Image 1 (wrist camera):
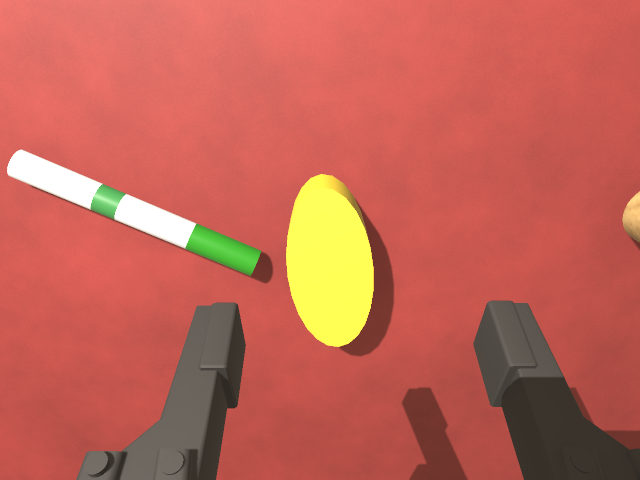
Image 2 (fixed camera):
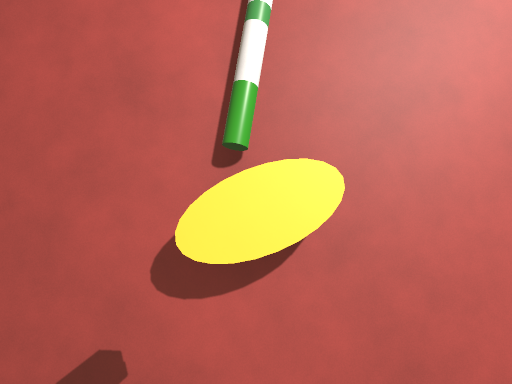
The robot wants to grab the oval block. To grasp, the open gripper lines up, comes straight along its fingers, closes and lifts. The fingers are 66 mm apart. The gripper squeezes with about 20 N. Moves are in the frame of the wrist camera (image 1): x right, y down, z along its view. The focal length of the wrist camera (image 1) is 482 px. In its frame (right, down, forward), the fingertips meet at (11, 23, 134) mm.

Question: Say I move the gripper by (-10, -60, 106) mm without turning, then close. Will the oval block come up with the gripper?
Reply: No
